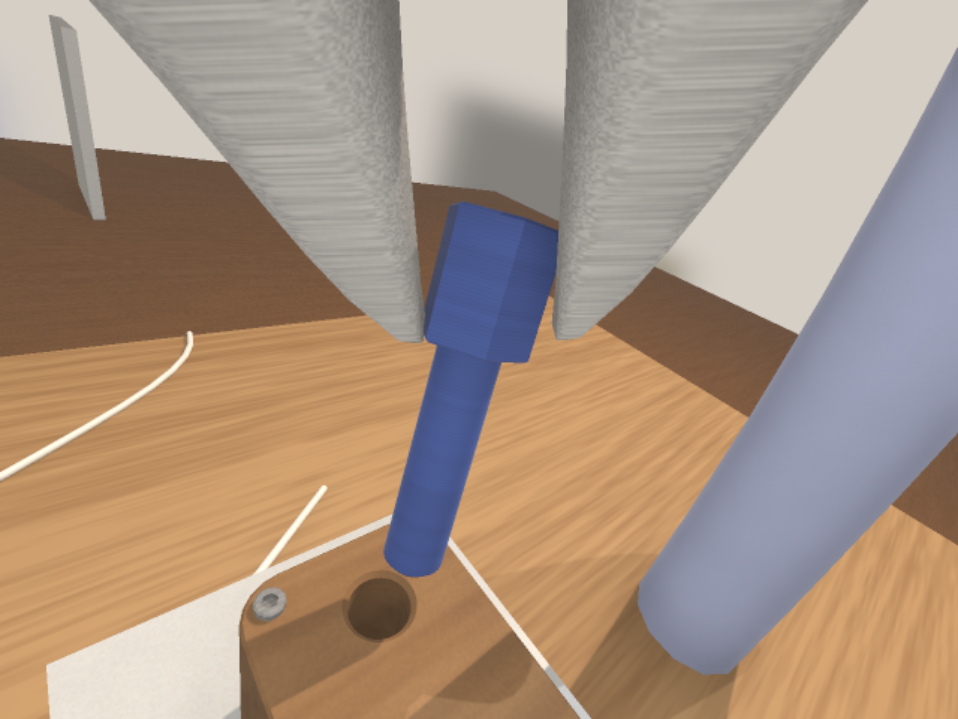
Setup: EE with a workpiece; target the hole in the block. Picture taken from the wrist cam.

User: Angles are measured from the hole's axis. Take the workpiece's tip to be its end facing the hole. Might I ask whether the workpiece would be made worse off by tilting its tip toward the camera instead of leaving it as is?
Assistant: Yes
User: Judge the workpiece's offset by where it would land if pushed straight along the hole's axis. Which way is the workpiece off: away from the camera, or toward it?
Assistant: away
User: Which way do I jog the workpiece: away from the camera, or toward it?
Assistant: toward
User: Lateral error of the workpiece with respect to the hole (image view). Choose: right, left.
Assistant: Right
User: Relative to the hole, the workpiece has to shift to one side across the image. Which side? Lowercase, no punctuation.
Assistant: left
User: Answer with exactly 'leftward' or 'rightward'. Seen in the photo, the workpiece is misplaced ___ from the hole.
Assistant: rightward
